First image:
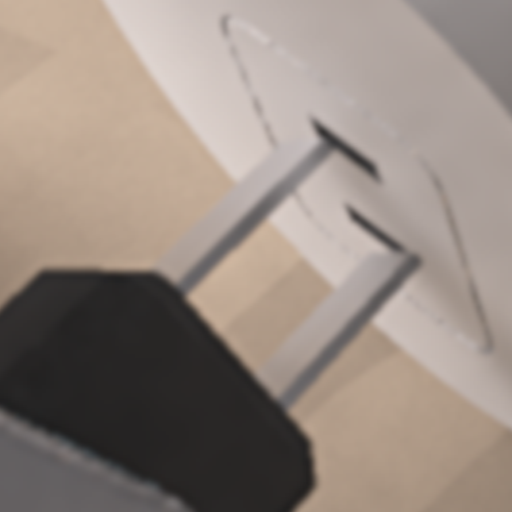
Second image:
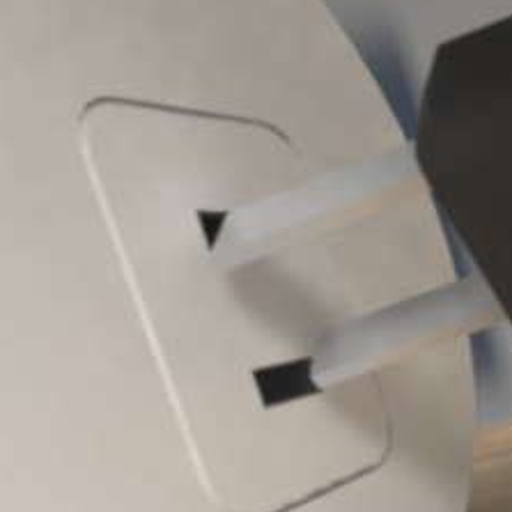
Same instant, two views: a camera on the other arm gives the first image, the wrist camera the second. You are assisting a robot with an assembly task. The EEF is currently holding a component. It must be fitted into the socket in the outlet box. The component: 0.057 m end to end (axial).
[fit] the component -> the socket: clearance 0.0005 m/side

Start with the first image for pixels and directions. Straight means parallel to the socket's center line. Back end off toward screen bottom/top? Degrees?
Toward screen bottom, 5°
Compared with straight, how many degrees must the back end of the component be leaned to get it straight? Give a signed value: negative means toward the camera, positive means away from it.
+9°
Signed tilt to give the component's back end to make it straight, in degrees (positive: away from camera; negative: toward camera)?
+9°
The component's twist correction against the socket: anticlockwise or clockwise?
The twist correction is clockwise.
